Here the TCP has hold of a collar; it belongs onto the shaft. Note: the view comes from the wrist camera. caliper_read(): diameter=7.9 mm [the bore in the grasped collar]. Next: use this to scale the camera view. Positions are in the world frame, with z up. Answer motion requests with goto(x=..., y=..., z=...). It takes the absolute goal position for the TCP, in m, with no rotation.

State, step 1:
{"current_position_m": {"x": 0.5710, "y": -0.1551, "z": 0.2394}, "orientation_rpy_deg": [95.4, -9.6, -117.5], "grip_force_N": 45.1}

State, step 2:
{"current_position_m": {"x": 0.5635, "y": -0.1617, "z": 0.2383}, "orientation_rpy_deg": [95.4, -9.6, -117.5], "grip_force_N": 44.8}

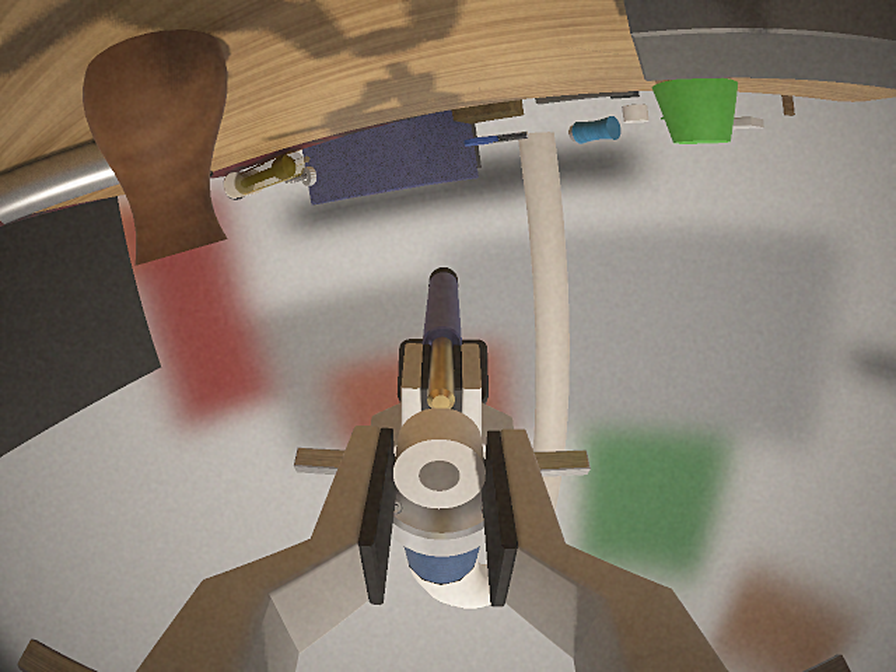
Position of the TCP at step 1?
{"x": 0.5710, "y": -0.1551, "z": 0.2394}

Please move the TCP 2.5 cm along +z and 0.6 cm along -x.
goto(x=0.5575, y=-0.1617, z=0.2633)
